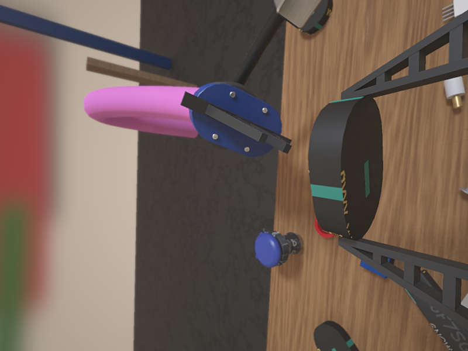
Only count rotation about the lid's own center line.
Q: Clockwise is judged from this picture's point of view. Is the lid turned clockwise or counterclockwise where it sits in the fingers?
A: counterclockwise
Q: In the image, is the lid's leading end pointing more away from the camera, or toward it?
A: away
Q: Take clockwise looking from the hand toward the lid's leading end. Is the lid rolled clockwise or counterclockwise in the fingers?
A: counterclockwise
